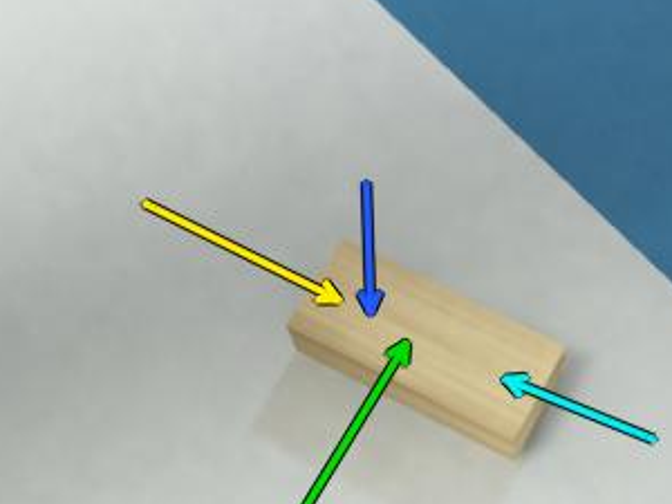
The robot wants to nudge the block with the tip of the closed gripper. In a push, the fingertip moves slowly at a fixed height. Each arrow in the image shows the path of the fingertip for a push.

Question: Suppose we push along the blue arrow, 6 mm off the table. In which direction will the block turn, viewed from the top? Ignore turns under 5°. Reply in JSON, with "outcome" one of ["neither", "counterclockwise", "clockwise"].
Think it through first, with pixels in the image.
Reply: The push goes from (366, 183) to (370, 311).
In the image, it goes mostly down.
The center of mass is at (427, 348).
The push's line passes left of the center of mass.
Pushing down, left of the center of mass, turns it counterclockwise.
Answer: {"outcome": "counterclockwise"}
